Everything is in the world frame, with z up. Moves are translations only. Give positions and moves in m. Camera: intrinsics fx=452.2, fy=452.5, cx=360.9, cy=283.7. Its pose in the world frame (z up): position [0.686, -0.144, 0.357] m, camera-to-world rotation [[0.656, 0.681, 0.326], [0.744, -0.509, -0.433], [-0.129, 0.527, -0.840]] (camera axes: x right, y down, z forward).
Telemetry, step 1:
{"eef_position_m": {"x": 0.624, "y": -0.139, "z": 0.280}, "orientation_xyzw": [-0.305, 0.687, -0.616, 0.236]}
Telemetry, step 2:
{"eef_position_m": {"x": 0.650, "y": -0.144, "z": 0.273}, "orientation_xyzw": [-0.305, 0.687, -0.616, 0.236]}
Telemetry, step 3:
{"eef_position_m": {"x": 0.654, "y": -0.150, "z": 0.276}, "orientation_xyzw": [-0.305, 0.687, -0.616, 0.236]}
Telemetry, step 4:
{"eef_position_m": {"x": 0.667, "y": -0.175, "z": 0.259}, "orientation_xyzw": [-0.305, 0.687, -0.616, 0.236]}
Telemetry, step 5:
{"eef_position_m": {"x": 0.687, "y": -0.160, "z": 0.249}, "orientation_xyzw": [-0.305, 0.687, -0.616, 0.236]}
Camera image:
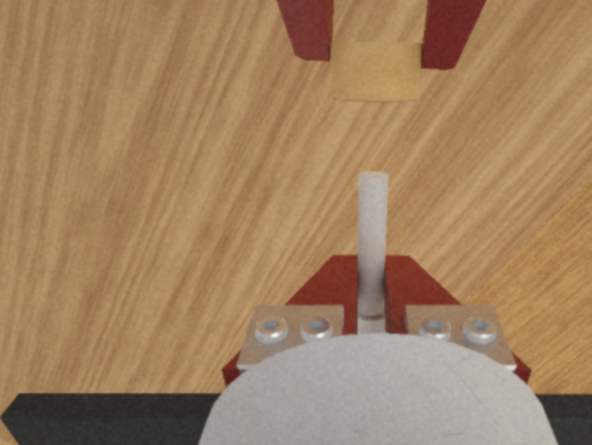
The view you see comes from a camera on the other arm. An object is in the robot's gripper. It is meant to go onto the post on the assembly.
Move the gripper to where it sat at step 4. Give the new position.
{"x": 0.667, "y": -0.175, "z": 0.259}
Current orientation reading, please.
[-0.305, 0.687, -0.616, 0.236]
